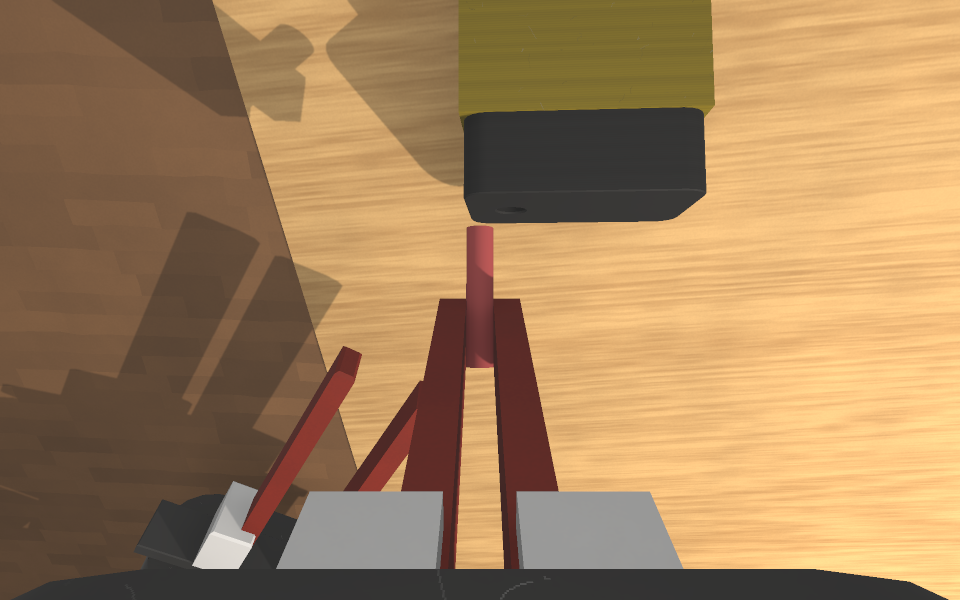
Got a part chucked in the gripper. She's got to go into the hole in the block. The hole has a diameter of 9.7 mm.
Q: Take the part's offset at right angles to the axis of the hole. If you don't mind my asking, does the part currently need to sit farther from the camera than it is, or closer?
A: farther
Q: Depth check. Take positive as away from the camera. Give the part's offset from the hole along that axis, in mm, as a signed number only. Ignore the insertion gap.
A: -28.5
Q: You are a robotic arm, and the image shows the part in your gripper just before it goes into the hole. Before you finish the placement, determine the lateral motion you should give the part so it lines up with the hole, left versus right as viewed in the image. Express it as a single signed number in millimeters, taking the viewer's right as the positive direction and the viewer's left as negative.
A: +9.9 mm
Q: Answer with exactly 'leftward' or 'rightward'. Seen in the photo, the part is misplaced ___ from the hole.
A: leftward
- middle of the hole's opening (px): (511, 210)
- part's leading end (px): (479, 228)
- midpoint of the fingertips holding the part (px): (479, 323)
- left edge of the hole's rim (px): (496, 210)
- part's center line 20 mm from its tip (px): (479, 296)
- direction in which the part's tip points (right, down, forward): [0.00, -1.00, 0.09]
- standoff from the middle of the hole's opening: 11.4 mm
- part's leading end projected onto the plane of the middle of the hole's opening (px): (479, 189)
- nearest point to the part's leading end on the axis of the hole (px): (511, 243)
